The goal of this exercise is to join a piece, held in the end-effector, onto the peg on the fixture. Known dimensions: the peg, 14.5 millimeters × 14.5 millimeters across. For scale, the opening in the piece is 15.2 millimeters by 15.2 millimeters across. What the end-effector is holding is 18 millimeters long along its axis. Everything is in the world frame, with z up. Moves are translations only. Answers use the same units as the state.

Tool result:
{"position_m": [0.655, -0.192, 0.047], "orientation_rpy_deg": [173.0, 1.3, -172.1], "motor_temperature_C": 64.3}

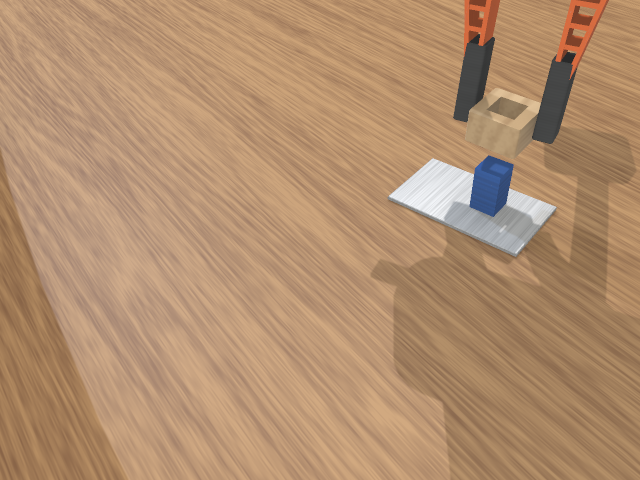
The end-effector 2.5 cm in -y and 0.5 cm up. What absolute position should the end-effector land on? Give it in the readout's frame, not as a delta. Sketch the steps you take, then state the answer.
Now at [0.655, -0.192, 0.047]
Move by [0.000, -0.025, 0.005]
x: 0.655 + 0.000 = 0.655
y: -0.192 - 0.025 = -0.217
z: 0.047 + 0.005 = 0.052
Answer: [0.655, -0.217, 0.052]

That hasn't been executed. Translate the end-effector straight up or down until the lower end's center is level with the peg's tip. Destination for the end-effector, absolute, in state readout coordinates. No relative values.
[0.655, -0.192, 0.035]
